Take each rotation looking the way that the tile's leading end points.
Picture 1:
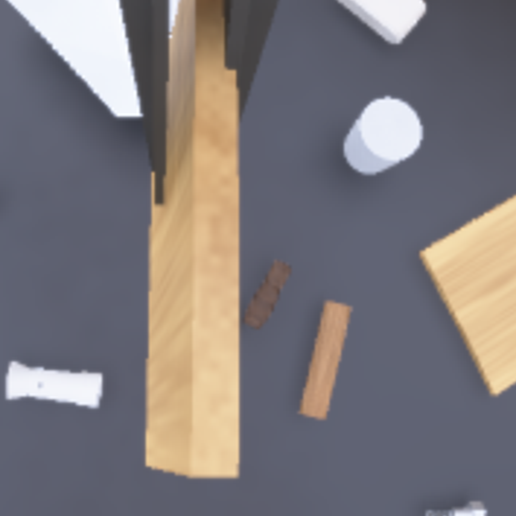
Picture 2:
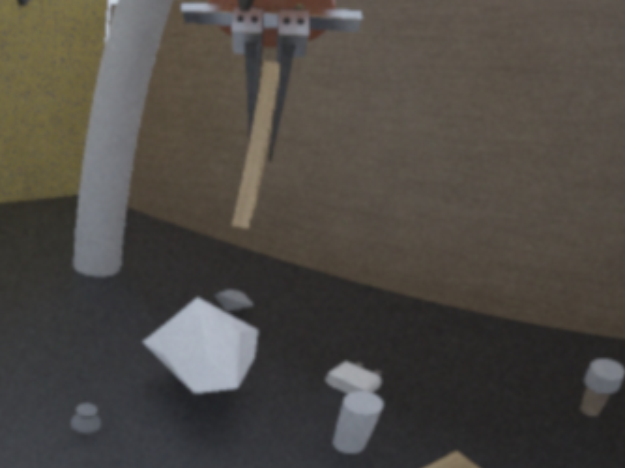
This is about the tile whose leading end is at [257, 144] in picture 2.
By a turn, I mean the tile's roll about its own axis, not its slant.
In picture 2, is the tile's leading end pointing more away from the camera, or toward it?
toward
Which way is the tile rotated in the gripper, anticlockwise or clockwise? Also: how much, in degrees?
anticlockwise, 6 degrees
